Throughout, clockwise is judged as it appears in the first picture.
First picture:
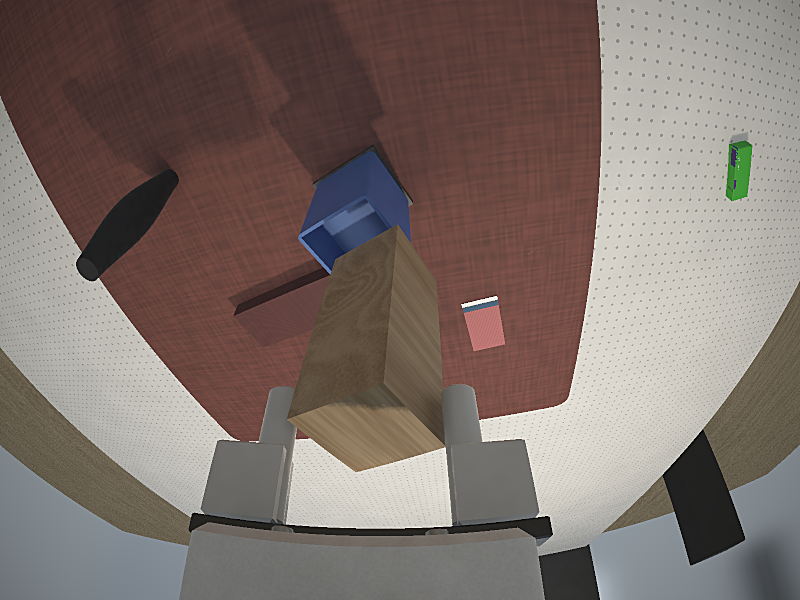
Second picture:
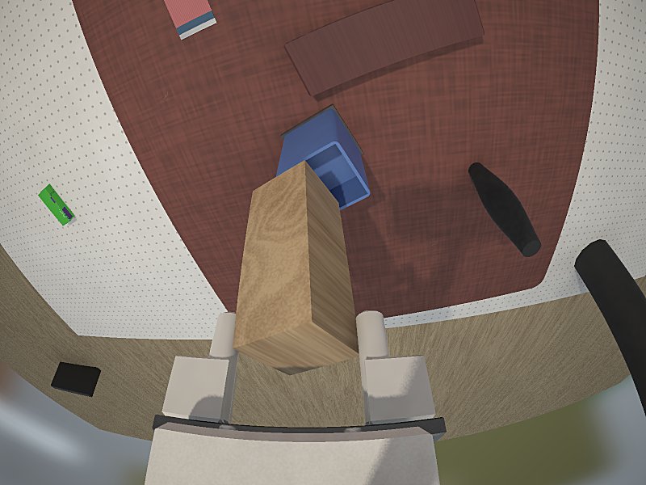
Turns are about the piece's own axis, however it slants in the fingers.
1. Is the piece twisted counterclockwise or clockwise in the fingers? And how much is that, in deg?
counterclockwise, 31.0 degrees
